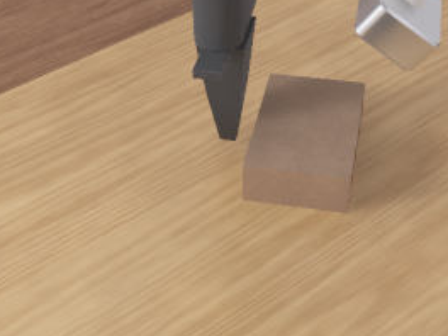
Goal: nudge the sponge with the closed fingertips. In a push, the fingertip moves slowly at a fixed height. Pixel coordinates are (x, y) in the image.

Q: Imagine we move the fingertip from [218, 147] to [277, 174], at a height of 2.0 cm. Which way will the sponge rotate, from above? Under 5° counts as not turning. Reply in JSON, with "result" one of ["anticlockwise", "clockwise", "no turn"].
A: {"result": "anticlockwise"}

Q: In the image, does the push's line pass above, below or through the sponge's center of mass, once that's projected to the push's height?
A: Below it

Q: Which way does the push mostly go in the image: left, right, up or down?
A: right
